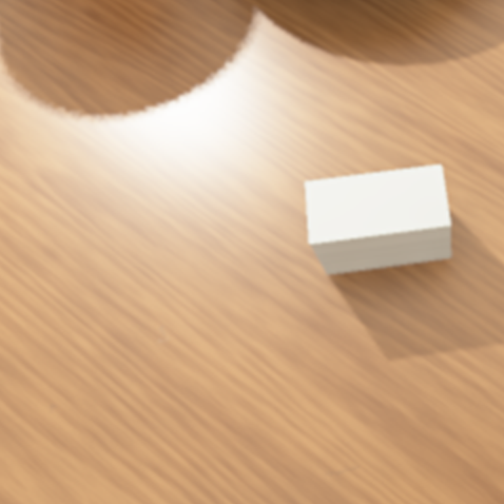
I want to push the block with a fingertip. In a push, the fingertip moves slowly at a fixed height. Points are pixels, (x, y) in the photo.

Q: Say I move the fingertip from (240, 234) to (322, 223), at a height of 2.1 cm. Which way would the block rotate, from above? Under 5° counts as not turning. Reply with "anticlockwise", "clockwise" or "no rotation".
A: no rotation
